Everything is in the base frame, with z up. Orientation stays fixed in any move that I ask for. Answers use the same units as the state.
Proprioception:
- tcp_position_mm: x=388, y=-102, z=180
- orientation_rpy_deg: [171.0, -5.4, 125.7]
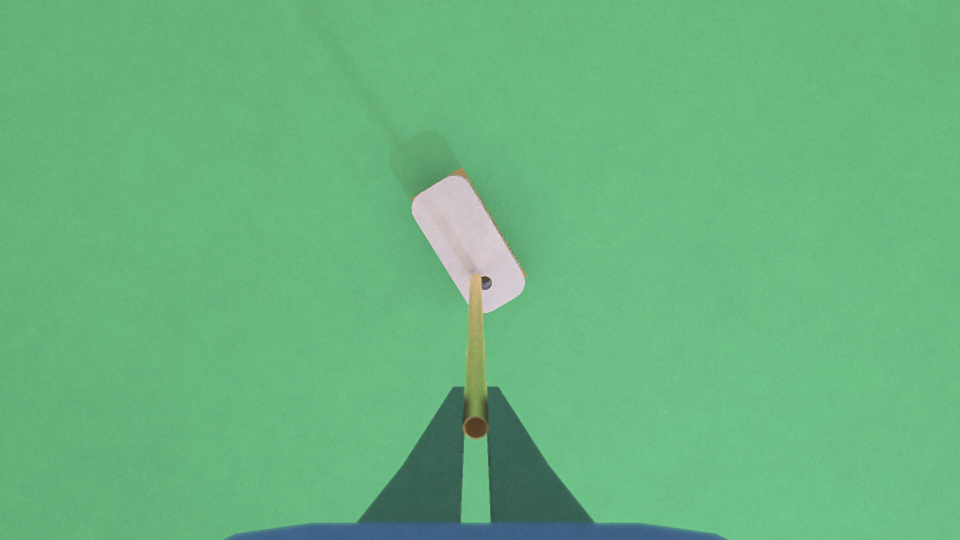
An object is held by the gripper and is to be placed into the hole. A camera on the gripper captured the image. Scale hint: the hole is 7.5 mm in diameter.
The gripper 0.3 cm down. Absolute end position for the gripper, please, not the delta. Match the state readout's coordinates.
x=388, y=-102, z=177
